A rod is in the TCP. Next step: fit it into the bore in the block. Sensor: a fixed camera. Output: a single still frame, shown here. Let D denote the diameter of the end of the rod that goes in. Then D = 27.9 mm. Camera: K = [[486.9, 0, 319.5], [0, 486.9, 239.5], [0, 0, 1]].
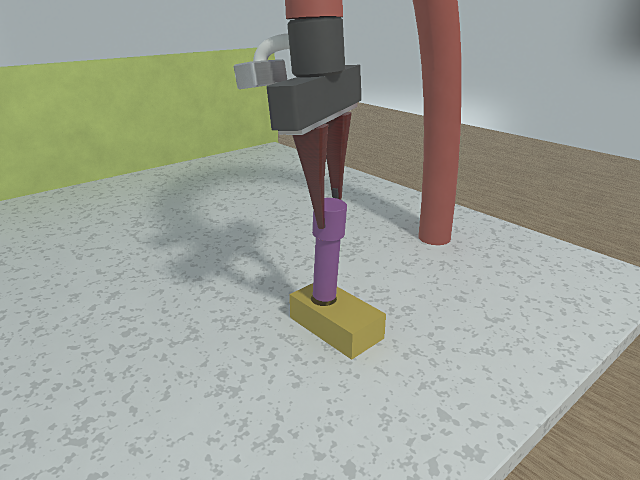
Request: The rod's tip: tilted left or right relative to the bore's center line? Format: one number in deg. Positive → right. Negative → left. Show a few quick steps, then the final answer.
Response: Tip at [324, 294]
50 mm back along its center line: [326, 258]
If it were straight, that would be at [324, 257]
The difference has a component of 2.4 px right
At about 0.88 px/mm, that's 2.4 / 0.88 = 2.7 mm
Its rear end leans asin(2.7 / 50) = 3° that way, so its tip points left
Final answer: -3
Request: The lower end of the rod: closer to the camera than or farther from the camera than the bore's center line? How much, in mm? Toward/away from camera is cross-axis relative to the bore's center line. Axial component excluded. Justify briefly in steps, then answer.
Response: Tip at [324, 294], bore at [323, 298]
Gap along the axis ≈ 5.9 mm
Pushed straight in, it lands at [324, 298]
Its miss has a component of 0.2 px closer to the camera
Scale that way ≈ 0.47 px/mm
Offset = 0.2 / 0.47 = 0.4 mm
Final answer: 0.4 mm closer
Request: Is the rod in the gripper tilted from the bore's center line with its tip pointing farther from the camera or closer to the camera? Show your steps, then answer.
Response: If it were straight, the rod would be seen about 57° from end-on
It's seen about 55° from end-on
Its rear end leans 57 - 55 = 2° closer to the camera, so its tip points farther from the camera
Final answer: Farther
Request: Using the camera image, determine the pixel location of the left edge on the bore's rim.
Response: [311, 298]
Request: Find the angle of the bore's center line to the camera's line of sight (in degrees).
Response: 57
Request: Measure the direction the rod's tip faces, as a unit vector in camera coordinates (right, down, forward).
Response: [-0.05, 0.88, 0.47]
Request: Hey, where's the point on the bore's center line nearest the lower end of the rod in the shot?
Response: [323, 294]
